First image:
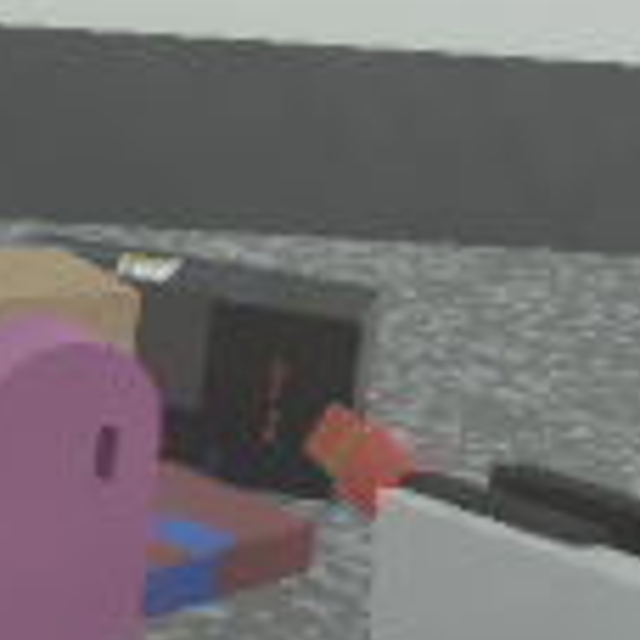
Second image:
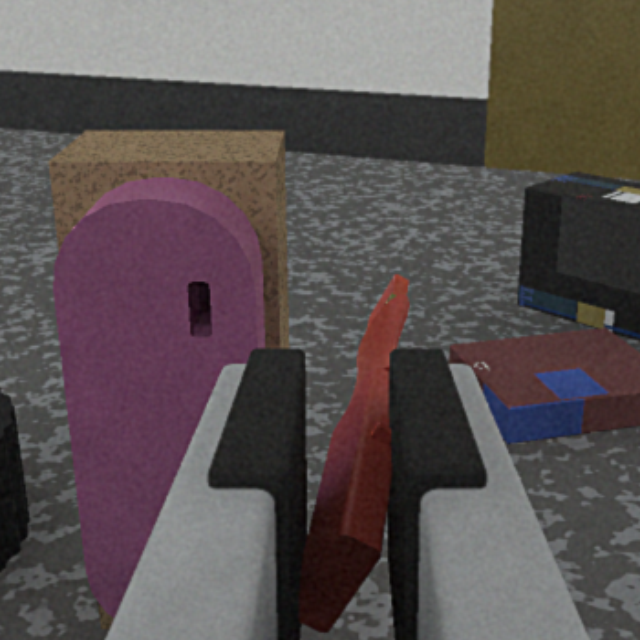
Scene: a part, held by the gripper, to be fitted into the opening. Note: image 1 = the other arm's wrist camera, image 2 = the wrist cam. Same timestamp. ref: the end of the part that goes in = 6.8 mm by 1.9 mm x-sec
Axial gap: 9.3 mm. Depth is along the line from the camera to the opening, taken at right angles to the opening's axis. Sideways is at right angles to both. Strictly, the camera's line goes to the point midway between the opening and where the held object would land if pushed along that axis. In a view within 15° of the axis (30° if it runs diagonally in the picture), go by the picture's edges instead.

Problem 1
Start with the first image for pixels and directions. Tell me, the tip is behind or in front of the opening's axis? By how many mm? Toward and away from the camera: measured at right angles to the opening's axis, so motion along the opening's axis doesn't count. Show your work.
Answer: The first image: tip at (322, 428), opening at (105, 456)
The second image: tip at (389, 298), opening at (199, 309)
Let g be the gap along the axis, d the offset away from the first image's camera, and s the offset downward in the first image
s ≈ -16.9 mm
In the first image it looks 19.5 mm out along the axis: 0.6 g + 0.8 d + 0.04 s = 19.5
In the second image it looks 20.6 mm across the axis (right is positive): 0.99 d - 0.16 s = 20.6
Solving: g = 9.5 mm, d = 18.1 mm
Answer: behind, 18.1 mm
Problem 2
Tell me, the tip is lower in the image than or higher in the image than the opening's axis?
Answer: higher
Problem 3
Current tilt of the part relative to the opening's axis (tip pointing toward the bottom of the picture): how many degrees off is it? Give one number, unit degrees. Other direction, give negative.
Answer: -7
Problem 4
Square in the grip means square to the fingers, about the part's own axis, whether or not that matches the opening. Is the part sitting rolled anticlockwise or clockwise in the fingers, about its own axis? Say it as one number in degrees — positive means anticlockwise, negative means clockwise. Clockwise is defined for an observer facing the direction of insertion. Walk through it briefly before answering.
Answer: Across its tip, its midline runs from (306, 451) to (337, 405)
Square in the fingers, that would run from (317, 453) to (326, 402)
So it's rolled about 27° clockwise
Answer: -27
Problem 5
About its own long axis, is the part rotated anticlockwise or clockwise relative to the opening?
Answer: clockwise
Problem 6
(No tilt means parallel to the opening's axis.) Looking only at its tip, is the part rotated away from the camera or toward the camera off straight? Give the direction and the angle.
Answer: Away from the camera, 4°
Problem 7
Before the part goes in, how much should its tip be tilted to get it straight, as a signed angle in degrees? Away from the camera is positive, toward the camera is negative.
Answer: -4°
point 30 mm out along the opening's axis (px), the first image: (240, 549)
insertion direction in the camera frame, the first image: [-0.41, -0.28, 0.87]
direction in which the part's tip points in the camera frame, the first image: [-0.30, -0.35, 0.89]
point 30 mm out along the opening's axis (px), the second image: (160, 414)
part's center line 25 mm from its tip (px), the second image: (368, 403)
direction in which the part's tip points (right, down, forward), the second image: [0.12, -0.44, 0.89]
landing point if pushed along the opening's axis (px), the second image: (386, 273)
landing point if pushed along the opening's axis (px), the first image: (279, 403)
